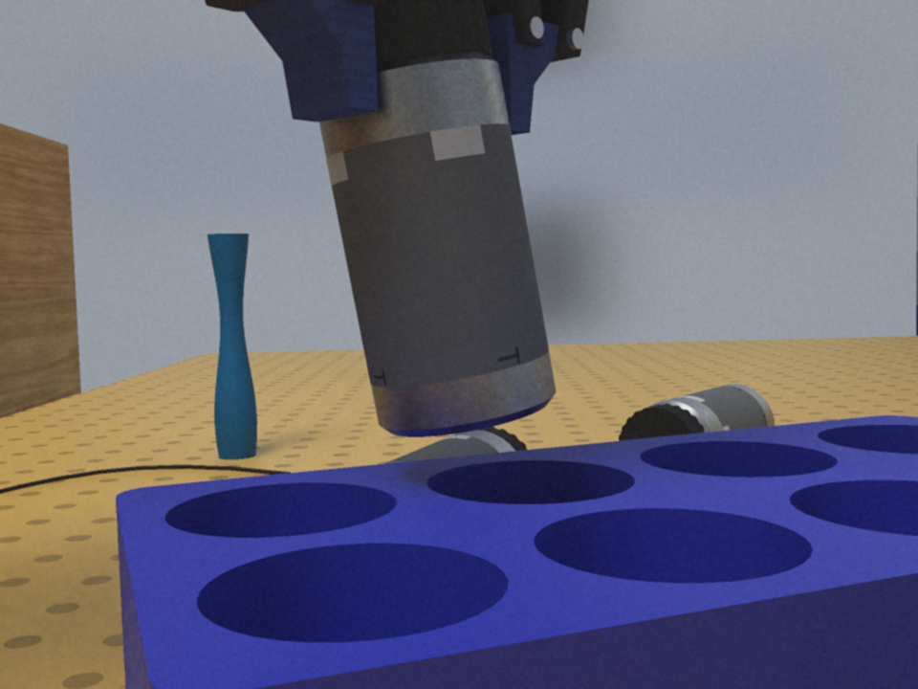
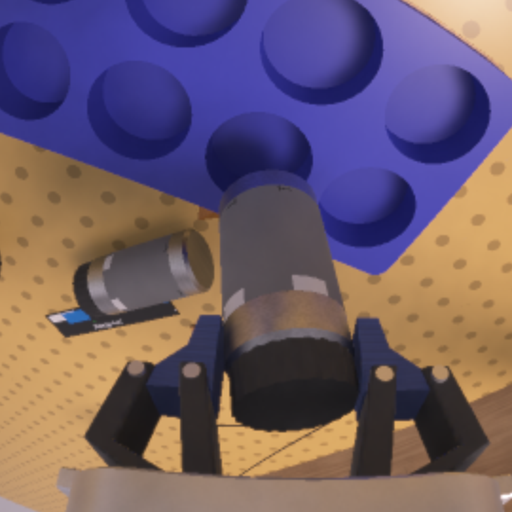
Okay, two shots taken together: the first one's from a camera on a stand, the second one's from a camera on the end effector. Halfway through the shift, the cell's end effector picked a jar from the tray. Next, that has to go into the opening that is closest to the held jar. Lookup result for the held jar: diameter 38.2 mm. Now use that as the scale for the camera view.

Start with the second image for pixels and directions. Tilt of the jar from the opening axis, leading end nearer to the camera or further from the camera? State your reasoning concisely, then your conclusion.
If it were straight, the jar would be seen about 36° from end-on
It's seen about 41° from end-on
Its tail end leans 41 - 36 = 5° further from the camera, so its leading end points nearer to the camera
So: Nearer

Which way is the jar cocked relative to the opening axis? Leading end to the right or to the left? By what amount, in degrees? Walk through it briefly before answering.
Leading end at (267, 206)
50 mm back along its center line: (282, 309)
If it were straight, that would be at (260, 301)
The difference has a component of 23.2 px to the right
At about 3.2 px/mm, that's 23.2 / 3.2 = 7.2 mm
Its tail end leans asin(7.2 / 50) = 8° that way, so its leading end points to the left
So: Left, 8 degrees

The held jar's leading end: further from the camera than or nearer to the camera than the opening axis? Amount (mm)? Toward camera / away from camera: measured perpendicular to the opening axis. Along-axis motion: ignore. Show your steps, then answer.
The second image: leading end at (267, 206), opening at (258, 161)
The first image: leading end at (468, 415), opening at (530, 480)
Let g be the gap along the axis, d the offset away from the second image's camera, and s the offset to the right in the second image
s ≈ 5.5 mm
In the second image it looks 17.2 mm out along the axis: 0.5 g + 0.87 d - 0.03 s = 17.2
In the first image it looks 13.8 mm out along the axis: 0.98 g + 0.15 d - 0.15 s = 13.8
Solving: g = 13.0 mm, d = 12.5 mm
So: Further, 12.5 mm

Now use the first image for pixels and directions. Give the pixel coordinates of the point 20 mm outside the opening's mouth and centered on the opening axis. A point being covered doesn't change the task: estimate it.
(528, 384)

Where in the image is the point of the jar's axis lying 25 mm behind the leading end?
(447, 299)

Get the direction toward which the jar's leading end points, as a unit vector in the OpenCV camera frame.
[0.18, 0.98, 0.11]

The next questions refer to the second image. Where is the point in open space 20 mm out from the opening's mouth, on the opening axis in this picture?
(255, 188)

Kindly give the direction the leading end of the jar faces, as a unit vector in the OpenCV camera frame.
[-0.12, -0.77, 0.63]

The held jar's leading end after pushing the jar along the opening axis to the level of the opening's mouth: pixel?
(269, 188)

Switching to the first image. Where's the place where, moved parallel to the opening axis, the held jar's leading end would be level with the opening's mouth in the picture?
(470, 475)

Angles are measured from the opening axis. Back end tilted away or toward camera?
toward

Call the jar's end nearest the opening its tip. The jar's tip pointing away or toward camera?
away

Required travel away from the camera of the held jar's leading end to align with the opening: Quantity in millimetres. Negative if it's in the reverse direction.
-5.3

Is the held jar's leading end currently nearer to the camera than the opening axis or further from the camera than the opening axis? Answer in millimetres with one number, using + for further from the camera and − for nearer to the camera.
5.3
